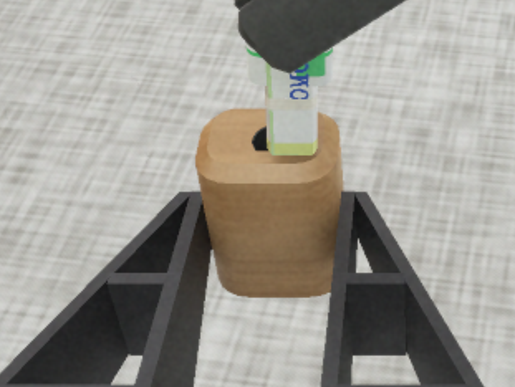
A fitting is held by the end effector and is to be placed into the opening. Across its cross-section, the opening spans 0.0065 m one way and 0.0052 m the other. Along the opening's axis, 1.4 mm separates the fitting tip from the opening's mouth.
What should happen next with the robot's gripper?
Tilt the fitting's rear end 4.2 degrees to the left and 4.9 degrees toward the viewer, pivoting on its tip. Turn it 3.6 degrees clockwise, as seen from its rear end. Shift the fitting 1.5 mm to the left and 3.3 mm away from the viewer. Then slide it straight in.
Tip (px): [292, 147]
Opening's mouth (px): [279, 140]
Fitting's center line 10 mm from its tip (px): [290, 78]
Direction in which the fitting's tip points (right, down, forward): [-0.06, 0.76, 0.65]
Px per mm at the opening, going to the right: 8.0
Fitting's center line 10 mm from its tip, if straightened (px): [284, 82]
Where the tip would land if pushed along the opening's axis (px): [293, 155]
